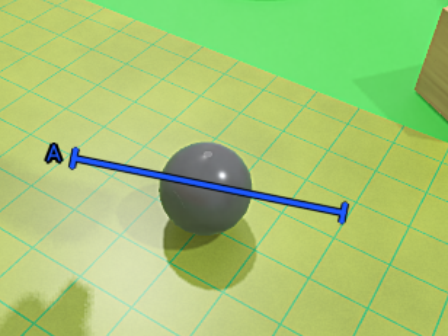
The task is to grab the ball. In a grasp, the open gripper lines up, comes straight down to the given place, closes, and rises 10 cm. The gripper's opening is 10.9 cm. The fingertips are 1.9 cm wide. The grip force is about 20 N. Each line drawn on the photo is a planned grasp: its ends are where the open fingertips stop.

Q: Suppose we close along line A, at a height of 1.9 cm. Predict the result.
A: It's held firmly, and lifts cleanly.
